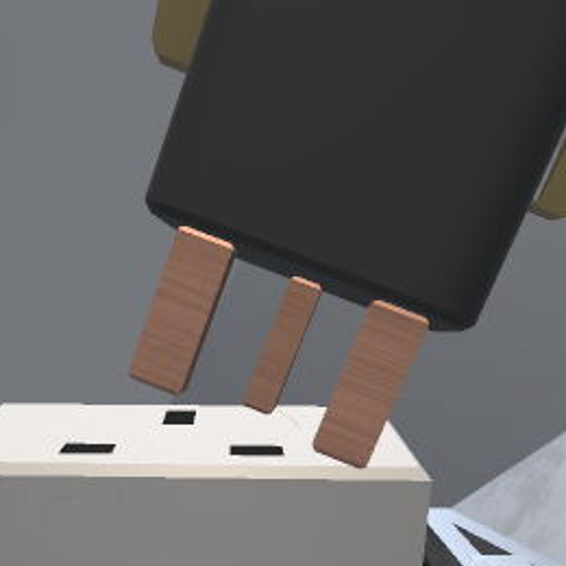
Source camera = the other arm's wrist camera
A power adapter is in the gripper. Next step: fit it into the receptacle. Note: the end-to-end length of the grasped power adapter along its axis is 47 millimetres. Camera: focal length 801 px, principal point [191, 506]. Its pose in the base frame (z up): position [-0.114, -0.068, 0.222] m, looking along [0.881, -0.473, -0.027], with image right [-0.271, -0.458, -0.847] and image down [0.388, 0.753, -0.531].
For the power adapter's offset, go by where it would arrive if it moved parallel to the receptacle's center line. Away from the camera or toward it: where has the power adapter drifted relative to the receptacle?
Toward it

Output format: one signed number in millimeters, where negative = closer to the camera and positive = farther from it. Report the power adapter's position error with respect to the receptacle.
-12.4

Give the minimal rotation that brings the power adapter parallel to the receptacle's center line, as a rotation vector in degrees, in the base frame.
[-15, 12, -7]

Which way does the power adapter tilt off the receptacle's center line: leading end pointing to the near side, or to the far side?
Near side

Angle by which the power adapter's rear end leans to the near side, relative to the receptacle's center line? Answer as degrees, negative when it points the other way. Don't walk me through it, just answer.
-6

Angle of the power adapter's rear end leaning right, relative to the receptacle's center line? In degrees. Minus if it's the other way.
20

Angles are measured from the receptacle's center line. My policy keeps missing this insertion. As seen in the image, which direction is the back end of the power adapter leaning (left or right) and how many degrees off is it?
Right, 20 degrees

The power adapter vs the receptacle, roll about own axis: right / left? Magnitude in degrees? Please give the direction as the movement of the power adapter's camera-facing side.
8° left

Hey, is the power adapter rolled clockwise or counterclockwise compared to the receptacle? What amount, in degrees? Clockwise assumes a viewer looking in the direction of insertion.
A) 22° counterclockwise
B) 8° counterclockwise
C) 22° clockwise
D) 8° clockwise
D

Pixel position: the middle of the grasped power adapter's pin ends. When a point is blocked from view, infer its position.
[253, 413]

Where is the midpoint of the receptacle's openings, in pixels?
[176, 430]

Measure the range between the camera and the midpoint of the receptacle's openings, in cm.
11.4 cm

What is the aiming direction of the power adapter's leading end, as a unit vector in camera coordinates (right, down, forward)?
[-0.35, 0.90, 0.25]

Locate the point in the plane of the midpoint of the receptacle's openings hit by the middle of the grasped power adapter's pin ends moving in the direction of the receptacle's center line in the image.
[252, 456]

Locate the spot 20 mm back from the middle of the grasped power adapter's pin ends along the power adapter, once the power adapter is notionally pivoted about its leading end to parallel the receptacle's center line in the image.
[257, 244]
